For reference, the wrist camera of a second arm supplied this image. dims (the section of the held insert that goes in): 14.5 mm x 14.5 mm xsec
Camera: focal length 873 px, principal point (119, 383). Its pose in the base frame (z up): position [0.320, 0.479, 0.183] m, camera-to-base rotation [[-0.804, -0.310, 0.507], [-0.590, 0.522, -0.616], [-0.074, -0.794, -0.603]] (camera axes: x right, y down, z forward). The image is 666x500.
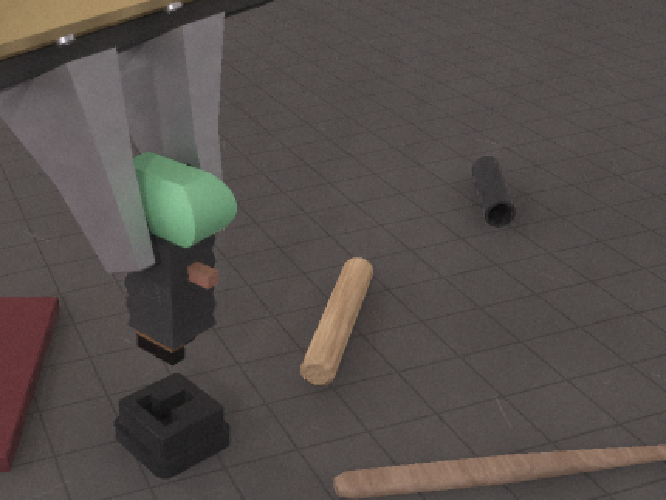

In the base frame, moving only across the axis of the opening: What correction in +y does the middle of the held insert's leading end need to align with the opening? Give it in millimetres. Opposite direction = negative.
-0.7
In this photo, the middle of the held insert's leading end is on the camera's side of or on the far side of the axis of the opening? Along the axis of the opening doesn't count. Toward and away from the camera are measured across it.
Camera's side
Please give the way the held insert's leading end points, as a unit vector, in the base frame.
[0.00, 0.00, -1.00]
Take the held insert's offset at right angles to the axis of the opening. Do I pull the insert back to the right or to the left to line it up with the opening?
left
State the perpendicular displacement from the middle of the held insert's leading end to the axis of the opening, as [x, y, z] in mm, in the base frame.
[2.3, -0.7, 0.0]
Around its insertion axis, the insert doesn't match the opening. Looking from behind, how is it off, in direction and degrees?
Counter-clockwise by 8.1°
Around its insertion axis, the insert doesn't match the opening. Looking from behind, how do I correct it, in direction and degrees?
Clockwise by 8.1°
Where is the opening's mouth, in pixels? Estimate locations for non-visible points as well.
(170, 403)
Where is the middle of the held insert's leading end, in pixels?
(172, 346)
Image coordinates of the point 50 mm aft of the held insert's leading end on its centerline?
(165, 186)
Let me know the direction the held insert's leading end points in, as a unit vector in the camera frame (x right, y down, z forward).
[0.07, 0.79, 0.60]
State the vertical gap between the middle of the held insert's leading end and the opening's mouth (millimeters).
22.7 mm
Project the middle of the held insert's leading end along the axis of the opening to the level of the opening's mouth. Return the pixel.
(175, 407)
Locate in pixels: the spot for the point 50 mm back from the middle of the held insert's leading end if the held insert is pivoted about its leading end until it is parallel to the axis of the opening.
(165, 186)
